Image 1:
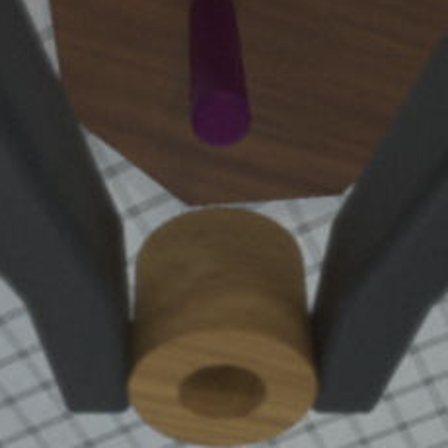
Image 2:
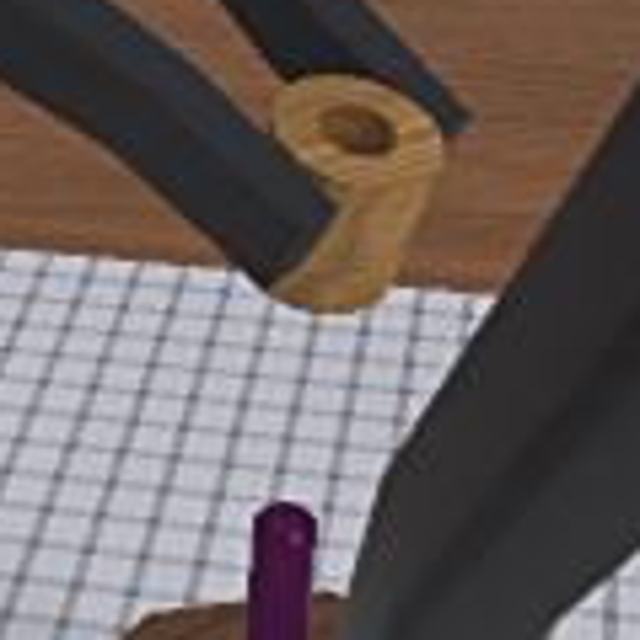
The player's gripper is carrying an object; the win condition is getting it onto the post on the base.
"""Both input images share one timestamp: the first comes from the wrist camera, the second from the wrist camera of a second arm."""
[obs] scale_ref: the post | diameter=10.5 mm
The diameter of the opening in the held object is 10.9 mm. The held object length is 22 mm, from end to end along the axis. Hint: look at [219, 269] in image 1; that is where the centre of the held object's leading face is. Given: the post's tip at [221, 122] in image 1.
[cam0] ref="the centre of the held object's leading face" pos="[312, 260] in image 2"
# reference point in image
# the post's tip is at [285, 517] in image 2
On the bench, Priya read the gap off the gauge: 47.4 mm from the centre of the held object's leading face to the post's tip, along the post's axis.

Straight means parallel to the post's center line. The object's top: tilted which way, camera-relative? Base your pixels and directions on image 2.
Toward the camera.

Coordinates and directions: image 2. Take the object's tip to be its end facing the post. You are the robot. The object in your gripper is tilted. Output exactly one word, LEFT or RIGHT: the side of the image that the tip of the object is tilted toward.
LEFT

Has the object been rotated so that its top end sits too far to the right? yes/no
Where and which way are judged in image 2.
yes

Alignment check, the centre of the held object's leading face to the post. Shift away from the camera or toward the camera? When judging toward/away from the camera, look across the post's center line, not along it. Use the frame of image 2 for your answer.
away

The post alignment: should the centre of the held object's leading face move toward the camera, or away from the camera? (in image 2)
away
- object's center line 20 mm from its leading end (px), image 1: [222, 383]
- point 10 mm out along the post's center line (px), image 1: [222, 145]
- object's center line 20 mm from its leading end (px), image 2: [354, 140]
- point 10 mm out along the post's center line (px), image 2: [289, 466]
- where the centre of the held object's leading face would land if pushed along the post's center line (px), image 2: [289, 527]
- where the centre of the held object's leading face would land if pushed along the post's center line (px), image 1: [211, 133]

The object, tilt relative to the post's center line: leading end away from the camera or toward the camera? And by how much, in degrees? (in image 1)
toward, 14.5°

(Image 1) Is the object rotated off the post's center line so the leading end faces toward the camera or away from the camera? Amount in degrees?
toward, 14.5°
